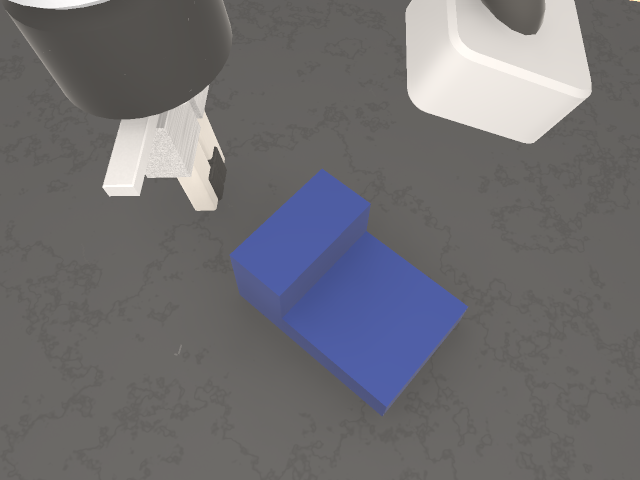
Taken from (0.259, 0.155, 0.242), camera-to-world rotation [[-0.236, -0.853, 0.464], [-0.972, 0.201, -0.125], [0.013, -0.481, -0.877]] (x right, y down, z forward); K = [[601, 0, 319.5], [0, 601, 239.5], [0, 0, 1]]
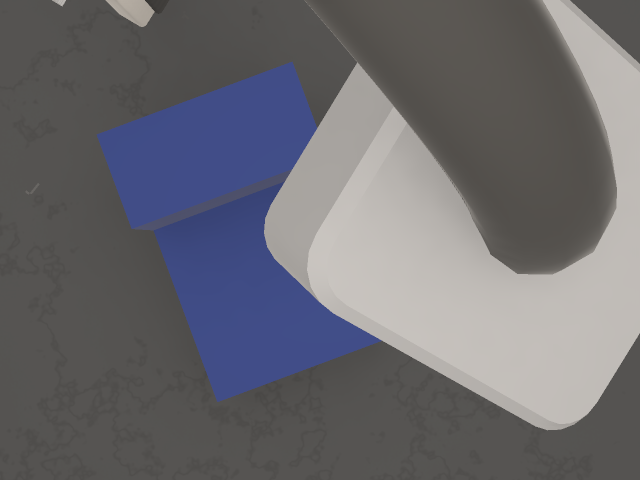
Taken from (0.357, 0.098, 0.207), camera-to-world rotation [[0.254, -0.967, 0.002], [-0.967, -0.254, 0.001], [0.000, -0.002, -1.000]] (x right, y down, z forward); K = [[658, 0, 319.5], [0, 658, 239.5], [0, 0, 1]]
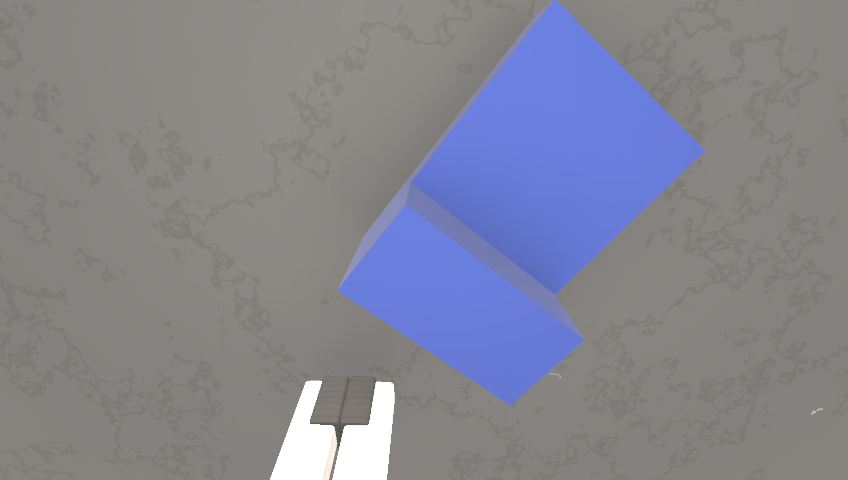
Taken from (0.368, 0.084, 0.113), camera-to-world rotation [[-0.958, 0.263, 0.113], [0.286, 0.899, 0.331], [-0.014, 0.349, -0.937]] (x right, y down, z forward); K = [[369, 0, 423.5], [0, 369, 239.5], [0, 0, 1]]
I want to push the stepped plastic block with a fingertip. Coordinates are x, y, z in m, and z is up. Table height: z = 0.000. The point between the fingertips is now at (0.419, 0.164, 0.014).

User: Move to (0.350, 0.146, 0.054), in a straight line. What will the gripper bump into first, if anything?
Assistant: The stepped plastic block

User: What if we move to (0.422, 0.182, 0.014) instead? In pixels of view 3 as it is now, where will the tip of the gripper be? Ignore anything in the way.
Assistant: (363, 429)
